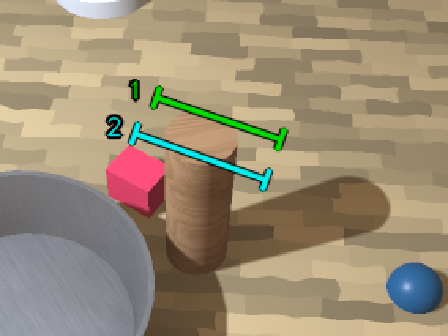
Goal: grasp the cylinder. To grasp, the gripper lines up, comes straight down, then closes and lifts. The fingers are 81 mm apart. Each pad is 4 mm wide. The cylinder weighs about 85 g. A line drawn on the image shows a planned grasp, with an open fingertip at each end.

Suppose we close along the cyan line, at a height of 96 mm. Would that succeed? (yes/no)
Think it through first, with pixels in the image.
Open fingertips: (134, 133) and (265, 179)
Way in: clear.
The fingers overlap it by 15 mm from their tips.
Width at the pads: 39 mm
Once gripped, the pads press on it head-on.
Weight: about 85 g
Center of mass: (198, 198), 2 mm horizontally from the middle of where it's gripped
The pads can hold that.
Answer: yes
